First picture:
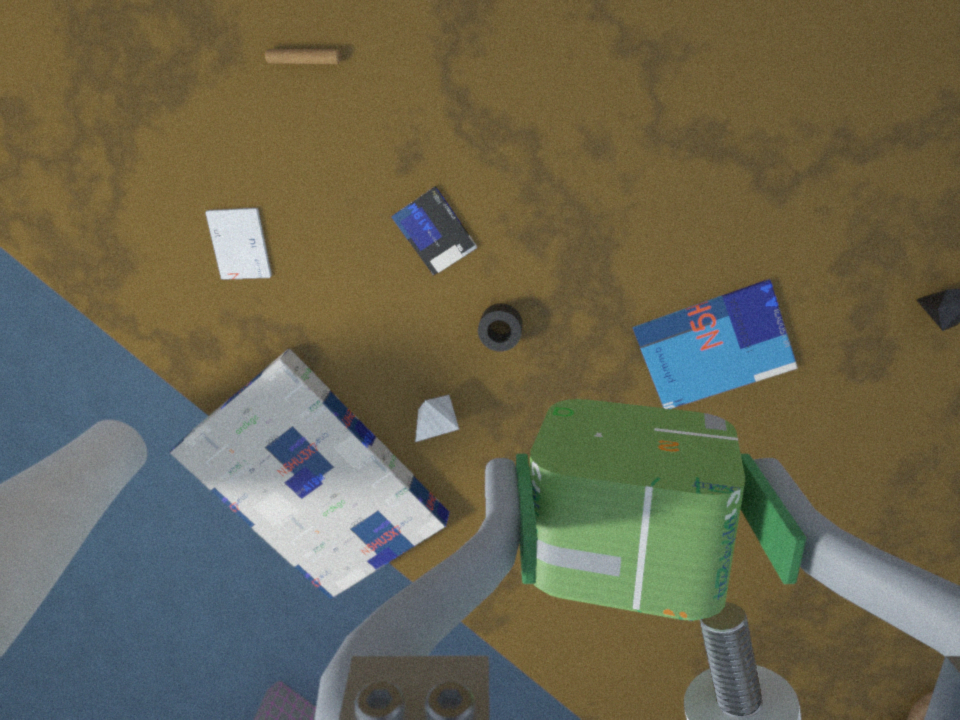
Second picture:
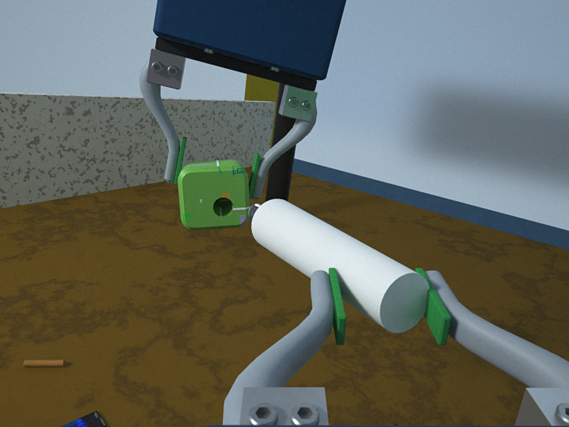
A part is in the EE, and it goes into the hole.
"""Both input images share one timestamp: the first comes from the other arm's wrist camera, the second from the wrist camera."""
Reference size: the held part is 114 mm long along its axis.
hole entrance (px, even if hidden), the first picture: [647, 551]
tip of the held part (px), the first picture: [722, 615]
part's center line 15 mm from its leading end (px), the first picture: [733, 672]
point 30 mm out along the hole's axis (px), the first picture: [634, 664]
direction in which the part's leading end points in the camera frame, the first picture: [-0.26, -0.93, -0.27]
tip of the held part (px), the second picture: [256, 212]
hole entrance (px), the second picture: [223, 207]
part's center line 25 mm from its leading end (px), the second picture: [276, 224]
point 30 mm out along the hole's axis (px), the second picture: [225, 221]
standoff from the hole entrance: 13 mm
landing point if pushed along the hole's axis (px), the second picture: [253, 206]
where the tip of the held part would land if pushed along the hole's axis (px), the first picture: [730, 562]
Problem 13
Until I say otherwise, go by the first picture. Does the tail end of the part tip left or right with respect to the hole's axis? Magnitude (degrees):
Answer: 16° right
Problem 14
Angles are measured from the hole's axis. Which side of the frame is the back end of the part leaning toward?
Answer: Right
